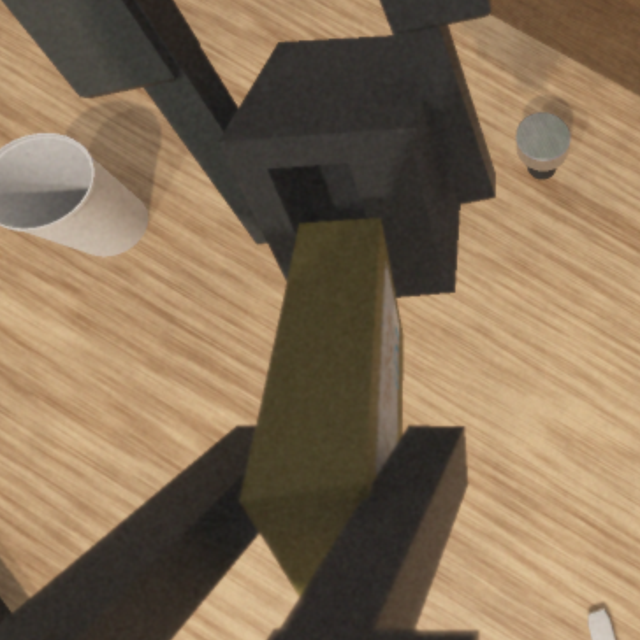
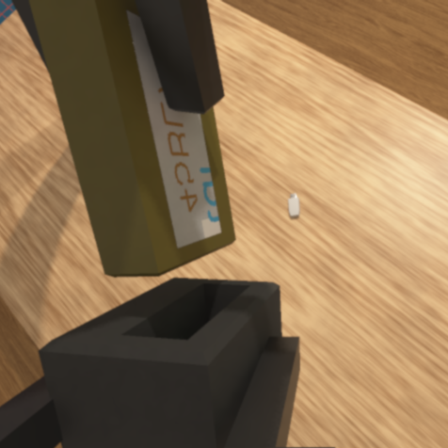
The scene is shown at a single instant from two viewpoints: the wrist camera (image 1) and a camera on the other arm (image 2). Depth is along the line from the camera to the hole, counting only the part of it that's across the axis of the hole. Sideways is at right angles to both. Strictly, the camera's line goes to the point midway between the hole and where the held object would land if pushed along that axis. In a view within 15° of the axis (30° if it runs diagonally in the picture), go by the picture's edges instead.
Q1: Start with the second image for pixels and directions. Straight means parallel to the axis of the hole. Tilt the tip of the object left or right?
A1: Left
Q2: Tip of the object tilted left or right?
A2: Right
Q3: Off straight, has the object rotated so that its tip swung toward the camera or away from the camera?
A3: Toward the camera
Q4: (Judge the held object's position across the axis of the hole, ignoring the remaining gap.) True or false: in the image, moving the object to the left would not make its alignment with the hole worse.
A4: False
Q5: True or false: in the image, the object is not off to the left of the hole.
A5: False
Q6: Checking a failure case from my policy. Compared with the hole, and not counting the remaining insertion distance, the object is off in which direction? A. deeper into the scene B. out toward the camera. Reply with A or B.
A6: A
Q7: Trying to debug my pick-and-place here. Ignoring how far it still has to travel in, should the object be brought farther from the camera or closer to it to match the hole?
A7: Closer
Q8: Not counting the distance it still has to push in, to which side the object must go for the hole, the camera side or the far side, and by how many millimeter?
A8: To the camera side, 6.7 mm.
